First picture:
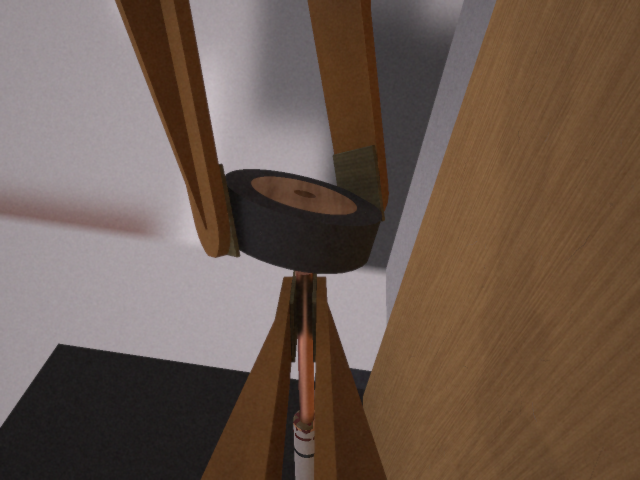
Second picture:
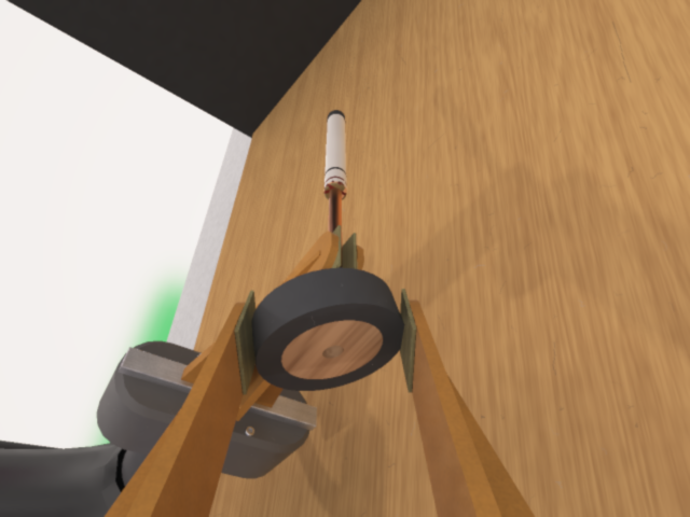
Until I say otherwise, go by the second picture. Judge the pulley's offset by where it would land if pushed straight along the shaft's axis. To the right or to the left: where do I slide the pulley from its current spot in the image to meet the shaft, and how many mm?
To the right, 4 mm

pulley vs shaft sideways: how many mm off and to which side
4 mm, left

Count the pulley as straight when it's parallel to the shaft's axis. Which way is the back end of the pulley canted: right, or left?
It's canted right.

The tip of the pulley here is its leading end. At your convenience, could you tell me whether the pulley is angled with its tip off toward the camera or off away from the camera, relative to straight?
Toward

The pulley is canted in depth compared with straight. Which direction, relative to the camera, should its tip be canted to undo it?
Away from the camera

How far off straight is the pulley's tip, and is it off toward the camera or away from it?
6°, toward the camera
